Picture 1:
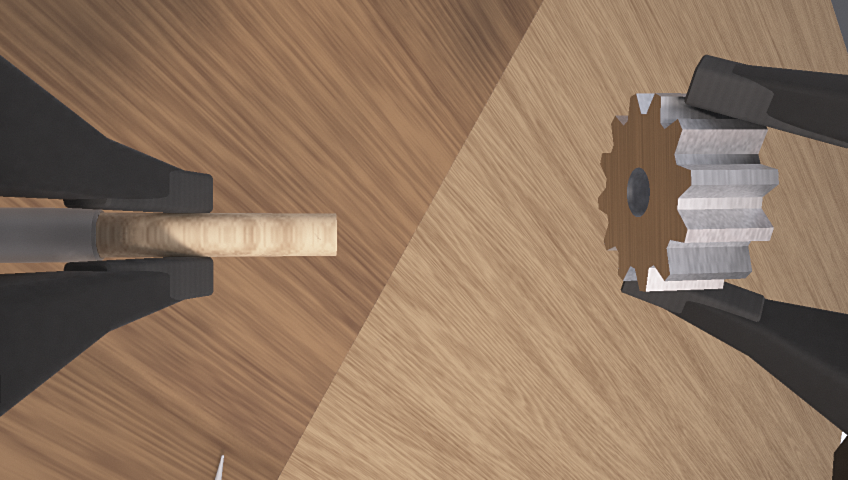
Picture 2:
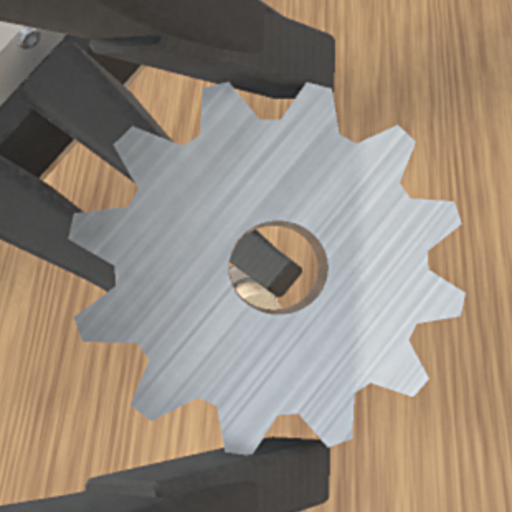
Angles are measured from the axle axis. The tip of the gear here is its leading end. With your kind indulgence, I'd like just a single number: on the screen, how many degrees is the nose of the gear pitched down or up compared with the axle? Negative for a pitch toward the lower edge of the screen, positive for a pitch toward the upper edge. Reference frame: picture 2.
-2°

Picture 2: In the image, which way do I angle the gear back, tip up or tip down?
Tip up

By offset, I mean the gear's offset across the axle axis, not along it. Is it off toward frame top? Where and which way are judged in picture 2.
Yes

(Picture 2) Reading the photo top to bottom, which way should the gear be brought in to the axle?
Toward the bottom
